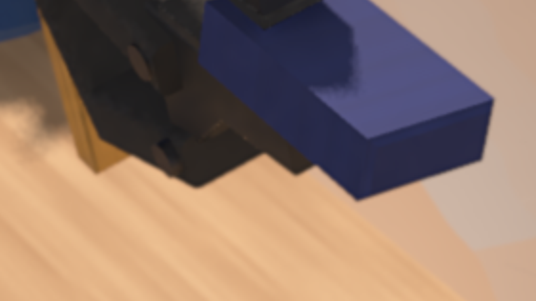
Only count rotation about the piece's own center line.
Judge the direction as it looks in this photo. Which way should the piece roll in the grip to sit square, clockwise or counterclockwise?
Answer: counterclockwise
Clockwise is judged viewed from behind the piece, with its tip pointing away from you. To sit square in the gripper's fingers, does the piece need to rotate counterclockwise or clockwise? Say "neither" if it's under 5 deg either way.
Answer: clockwise
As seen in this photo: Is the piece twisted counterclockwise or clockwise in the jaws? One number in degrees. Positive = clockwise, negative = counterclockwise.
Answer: 16.1
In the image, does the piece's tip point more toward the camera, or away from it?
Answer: toward
